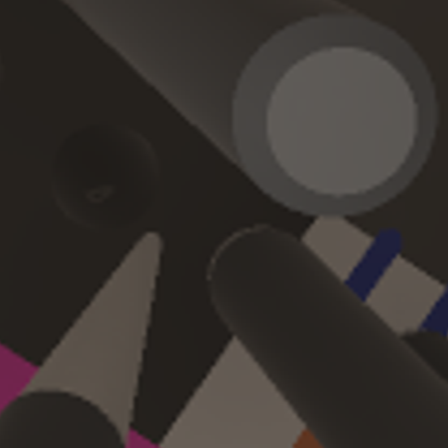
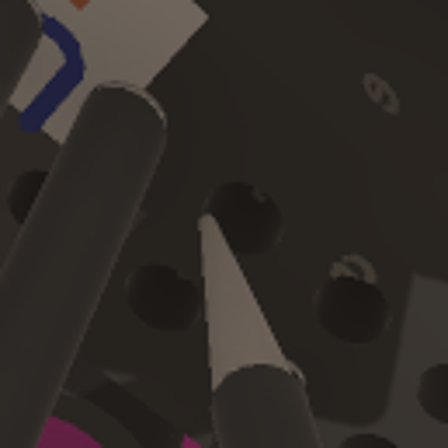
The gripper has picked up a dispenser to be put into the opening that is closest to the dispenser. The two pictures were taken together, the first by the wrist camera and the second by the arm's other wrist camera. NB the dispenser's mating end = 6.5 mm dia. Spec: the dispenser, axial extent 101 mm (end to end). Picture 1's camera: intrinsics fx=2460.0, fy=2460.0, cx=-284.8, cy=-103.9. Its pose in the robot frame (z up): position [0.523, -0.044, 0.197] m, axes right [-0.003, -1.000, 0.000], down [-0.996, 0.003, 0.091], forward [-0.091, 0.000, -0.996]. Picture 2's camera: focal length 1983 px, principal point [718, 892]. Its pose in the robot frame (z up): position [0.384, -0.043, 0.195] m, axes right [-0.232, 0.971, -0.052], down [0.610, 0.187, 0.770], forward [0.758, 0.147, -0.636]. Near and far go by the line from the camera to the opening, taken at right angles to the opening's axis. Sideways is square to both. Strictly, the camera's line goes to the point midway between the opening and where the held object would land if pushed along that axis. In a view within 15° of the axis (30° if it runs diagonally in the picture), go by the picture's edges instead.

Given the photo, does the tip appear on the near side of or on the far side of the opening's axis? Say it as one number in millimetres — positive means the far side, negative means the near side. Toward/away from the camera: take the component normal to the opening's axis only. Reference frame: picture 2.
-2
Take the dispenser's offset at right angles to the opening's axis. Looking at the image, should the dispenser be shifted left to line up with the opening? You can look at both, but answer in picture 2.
No
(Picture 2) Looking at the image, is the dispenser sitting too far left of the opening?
Yes
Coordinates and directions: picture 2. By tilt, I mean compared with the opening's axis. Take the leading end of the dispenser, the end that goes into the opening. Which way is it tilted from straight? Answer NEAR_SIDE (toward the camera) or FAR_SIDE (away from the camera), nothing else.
FAR_SIDE
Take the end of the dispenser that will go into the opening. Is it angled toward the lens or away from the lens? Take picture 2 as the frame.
Away from the lens
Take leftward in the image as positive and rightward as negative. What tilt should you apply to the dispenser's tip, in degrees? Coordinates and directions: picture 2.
-16°
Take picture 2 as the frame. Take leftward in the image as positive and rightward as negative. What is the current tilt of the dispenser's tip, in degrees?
16°
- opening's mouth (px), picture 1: [105, 177]
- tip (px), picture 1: [151, 242]
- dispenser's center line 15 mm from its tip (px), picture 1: [108, 339]
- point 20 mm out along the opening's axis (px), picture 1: [161, 249]
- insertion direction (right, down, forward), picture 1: [0.00, -0.09, 1.00]
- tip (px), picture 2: [207, 221]
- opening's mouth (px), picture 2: [243, 219]
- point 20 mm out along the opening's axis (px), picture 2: [193, 356]
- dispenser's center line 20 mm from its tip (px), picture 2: [241, 341]
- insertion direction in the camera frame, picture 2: [0.05, -0.77, 0.64]
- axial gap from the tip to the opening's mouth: 6 mm
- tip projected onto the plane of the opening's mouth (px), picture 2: [222, 184]
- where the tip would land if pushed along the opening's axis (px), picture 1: [135, 221]
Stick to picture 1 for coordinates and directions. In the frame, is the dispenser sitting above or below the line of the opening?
Below
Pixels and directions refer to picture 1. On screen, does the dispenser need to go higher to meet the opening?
Yes
